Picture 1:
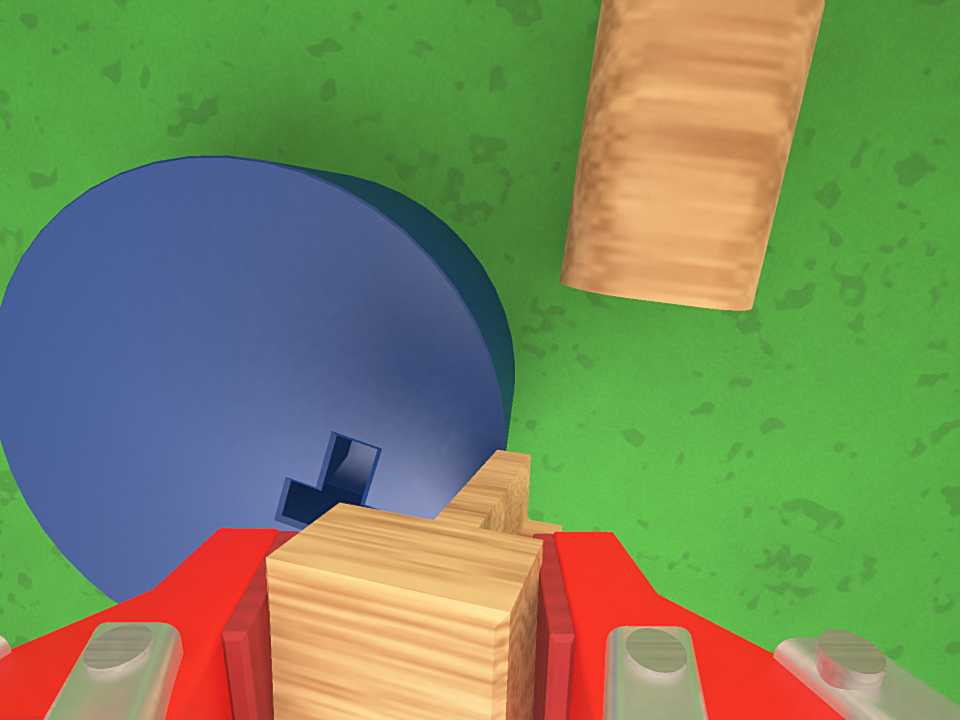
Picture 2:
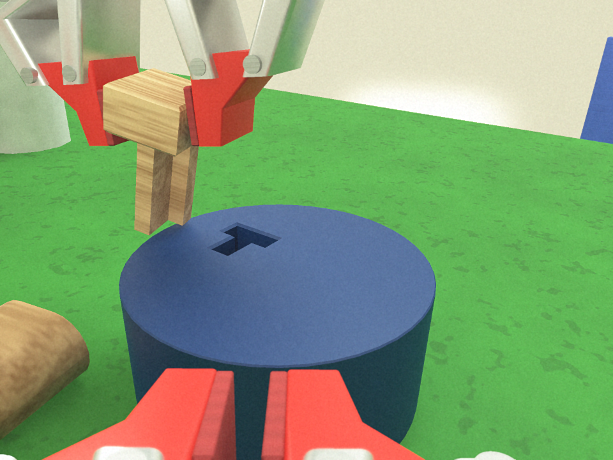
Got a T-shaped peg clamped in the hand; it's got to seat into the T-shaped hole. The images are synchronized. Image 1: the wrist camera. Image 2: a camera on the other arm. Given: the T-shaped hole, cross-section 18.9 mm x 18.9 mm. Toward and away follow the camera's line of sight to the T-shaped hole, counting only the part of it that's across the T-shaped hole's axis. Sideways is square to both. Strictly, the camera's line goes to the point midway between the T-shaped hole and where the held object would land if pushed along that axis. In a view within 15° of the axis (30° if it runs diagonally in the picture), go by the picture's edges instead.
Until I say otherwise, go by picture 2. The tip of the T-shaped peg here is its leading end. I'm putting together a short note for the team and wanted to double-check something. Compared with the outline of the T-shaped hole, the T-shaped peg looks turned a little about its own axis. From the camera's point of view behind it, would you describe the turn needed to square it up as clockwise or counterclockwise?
Clockwise

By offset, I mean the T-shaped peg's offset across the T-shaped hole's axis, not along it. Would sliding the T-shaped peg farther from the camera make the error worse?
Yes

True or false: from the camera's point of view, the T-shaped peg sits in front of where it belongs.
False

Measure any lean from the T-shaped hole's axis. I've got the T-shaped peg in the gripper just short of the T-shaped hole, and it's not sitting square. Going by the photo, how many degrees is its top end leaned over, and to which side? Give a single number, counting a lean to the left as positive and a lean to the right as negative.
-9°

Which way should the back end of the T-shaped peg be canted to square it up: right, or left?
It should be canted left.

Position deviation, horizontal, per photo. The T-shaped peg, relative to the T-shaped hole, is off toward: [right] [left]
Left

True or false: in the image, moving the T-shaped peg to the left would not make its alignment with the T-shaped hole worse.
False

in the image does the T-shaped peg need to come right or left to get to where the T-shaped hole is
right

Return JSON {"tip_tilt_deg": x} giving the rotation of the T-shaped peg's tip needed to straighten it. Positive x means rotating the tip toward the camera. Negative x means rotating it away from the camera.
{"tip_tilt_deg": 10}

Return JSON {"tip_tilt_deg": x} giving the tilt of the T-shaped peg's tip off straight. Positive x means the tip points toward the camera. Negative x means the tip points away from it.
{"tip_tilt_deg": -10}

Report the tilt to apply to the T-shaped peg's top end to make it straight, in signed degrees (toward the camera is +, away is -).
-10°
